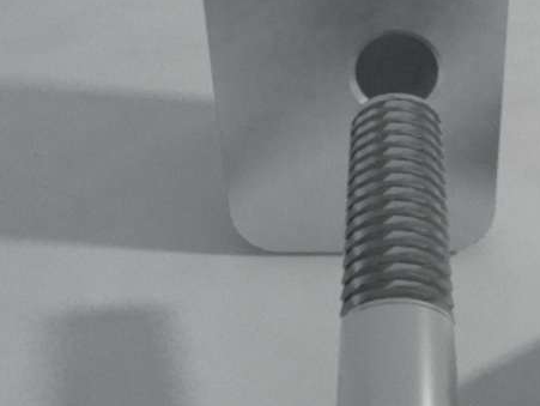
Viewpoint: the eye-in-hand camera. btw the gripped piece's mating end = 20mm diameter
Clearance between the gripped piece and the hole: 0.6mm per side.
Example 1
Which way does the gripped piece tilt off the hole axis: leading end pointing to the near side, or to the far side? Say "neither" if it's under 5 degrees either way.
near side
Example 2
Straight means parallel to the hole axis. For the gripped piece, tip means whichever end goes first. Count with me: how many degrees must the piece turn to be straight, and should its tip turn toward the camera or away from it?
19 degrees, away from the camera.
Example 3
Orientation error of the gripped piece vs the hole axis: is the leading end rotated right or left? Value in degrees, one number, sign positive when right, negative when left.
-1
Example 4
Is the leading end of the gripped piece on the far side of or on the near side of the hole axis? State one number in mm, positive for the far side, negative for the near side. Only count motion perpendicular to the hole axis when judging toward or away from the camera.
-1
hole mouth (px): (396, 75)
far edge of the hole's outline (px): (396, 112)
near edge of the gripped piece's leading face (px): (396, 93)
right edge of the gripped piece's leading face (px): (437, 123)
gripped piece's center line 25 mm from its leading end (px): (396, 218)
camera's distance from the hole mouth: 18.2 cm
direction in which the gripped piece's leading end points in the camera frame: [-0.01, -0.71, 0.71]
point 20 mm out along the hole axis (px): (396, 111)
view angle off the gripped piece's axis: 47 degrees
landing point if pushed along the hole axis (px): (396, 71)
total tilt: 19 degrees
